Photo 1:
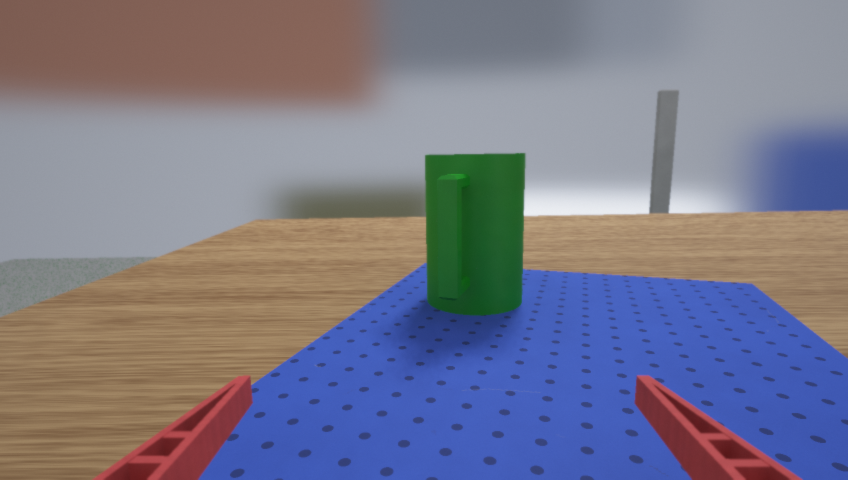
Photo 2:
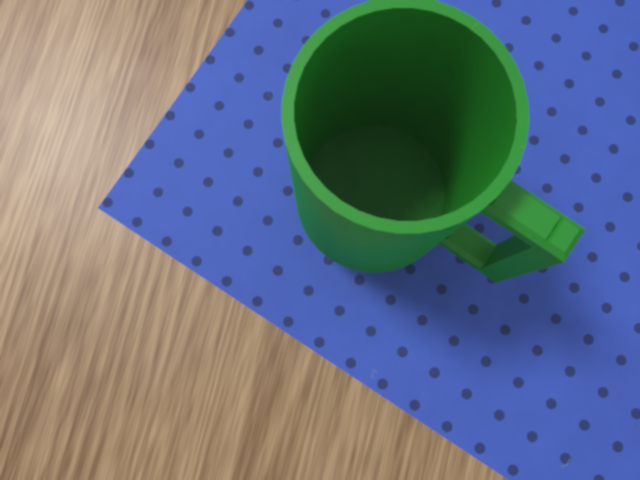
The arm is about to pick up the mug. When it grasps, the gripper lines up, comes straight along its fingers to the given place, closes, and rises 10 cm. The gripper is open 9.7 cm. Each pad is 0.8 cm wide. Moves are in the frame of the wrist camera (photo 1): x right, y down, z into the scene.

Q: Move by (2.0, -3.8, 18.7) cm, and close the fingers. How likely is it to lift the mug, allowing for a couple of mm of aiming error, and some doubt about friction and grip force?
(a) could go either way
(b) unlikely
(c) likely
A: c

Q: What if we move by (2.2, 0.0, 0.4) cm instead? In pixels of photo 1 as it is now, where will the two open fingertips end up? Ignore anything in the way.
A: (339, 385) and (713, 385)

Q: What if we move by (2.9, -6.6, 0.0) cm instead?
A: (365, 133) and (752, 126)
